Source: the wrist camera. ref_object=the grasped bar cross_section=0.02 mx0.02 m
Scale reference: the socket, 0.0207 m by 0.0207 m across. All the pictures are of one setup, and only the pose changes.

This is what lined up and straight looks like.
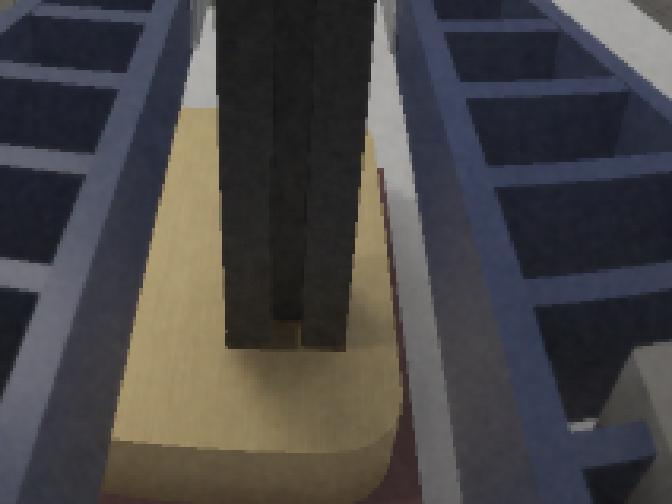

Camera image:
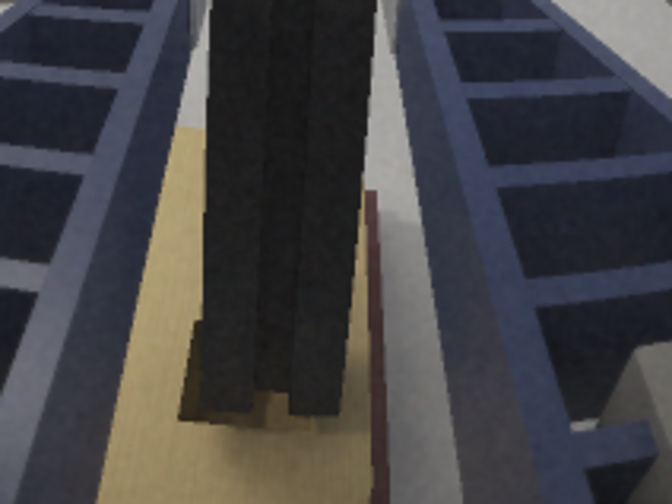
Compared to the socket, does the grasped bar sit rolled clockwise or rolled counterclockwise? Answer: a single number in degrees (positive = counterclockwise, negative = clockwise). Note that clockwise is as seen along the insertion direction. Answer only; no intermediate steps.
2
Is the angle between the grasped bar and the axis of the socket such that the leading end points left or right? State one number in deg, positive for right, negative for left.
-3
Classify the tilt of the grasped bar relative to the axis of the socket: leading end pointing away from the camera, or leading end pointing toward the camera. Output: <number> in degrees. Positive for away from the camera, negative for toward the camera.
-20

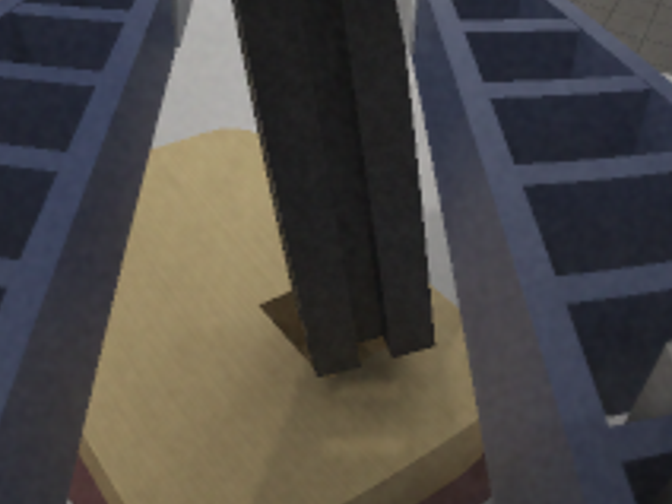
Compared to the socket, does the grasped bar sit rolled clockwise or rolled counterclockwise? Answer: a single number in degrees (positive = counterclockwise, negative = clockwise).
-23
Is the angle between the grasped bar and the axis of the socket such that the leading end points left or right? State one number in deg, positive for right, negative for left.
11
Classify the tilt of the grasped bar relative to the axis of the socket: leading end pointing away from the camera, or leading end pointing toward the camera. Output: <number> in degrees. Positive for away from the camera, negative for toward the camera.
-3

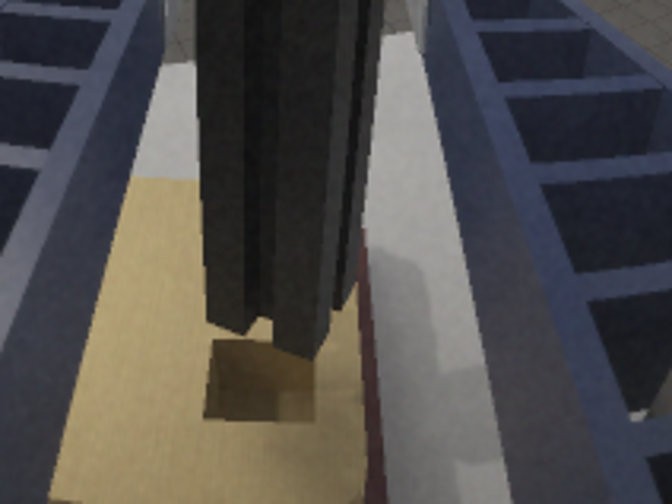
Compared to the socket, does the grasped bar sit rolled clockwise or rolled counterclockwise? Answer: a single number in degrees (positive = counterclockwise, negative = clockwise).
-23
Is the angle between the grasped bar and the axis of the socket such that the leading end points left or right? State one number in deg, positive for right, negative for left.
-3
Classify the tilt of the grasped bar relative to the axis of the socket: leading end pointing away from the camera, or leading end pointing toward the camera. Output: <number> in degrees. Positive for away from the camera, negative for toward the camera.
0
